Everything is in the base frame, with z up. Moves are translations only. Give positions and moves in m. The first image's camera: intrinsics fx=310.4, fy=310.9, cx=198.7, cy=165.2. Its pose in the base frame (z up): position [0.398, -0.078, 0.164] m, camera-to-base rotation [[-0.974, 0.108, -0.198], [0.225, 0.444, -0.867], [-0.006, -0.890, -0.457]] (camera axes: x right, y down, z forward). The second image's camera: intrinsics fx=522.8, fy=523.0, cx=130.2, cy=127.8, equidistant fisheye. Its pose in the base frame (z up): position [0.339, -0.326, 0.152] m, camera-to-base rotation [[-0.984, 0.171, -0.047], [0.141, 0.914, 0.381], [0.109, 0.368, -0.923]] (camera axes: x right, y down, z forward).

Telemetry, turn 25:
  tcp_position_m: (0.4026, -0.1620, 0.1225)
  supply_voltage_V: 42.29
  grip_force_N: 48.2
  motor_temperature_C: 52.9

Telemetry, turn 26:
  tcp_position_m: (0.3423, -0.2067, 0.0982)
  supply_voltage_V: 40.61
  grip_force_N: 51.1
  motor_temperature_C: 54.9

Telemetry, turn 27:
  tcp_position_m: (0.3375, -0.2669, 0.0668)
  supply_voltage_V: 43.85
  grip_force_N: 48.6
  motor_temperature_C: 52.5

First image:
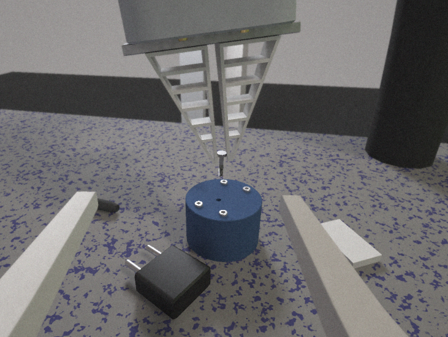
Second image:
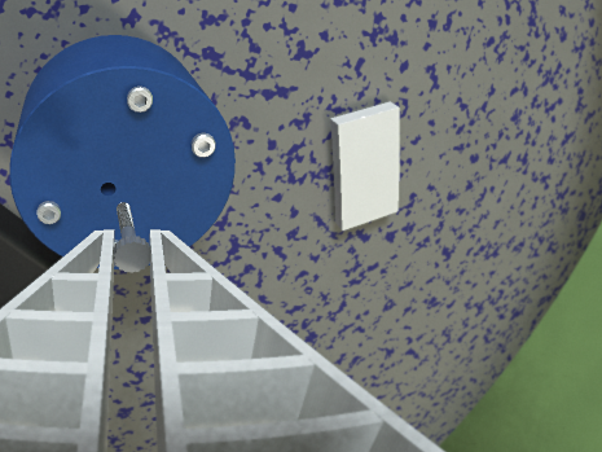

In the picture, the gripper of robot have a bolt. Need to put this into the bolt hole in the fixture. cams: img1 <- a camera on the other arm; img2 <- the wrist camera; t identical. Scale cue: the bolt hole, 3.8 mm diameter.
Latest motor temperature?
52.5 C
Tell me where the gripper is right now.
(0.3375, -0.2669, 0.0668)
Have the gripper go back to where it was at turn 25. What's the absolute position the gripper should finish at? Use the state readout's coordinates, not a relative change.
(0.4026, -0.1620, 0.1225)
